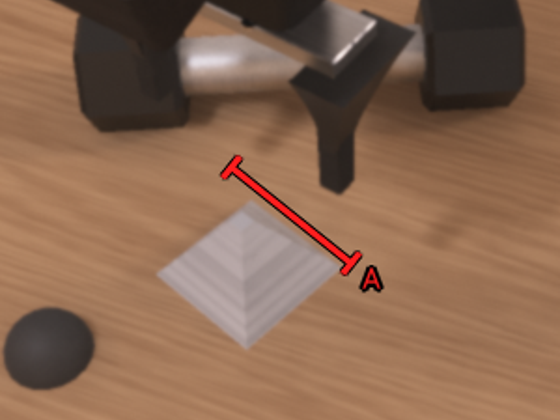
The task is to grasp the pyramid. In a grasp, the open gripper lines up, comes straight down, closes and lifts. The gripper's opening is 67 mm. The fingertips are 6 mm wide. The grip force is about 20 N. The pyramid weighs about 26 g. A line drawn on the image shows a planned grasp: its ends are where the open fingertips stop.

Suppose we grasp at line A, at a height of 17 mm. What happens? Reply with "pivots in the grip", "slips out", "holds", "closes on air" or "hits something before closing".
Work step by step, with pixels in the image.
Open fingertips: [231, 167] and [351, 263]
Way in: clear.
Between the pads: nothing. They close 5 mm to the side of it.
Answer: closes on air
